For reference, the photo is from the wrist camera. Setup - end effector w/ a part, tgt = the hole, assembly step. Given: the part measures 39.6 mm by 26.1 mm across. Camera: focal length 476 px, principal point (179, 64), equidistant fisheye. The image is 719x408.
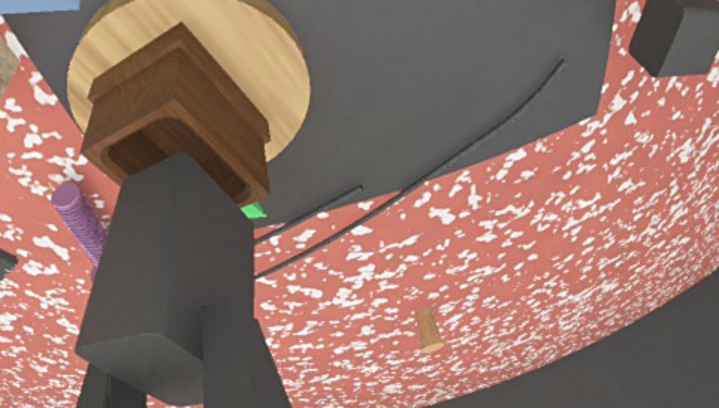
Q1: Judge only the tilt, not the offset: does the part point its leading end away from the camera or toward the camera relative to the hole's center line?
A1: Away
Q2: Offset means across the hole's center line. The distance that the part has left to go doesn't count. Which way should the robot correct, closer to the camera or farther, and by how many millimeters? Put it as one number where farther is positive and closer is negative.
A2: -4.4 mm
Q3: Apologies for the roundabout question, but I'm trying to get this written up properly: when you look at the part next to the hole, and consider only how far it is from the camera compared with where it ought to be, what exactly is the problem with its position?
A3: It's too far from the camera
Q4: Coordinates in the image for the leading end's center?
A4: (189, 207)
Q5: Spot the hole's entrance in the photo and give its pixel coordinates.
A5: (177, 176)
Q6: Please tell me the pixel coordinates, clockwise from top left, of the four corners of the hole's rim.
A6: (99, 156), (171, 116), (251, 194), (182, 223)
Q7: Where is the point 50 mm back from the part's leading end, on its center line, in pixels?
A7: (169, 352)
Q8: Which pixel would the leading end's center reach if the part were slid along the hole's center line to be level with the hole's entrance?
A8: (190, 186)
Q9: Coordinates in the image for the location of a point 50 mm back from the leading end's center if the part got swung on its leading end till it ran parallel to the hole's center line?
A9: (182, 360)
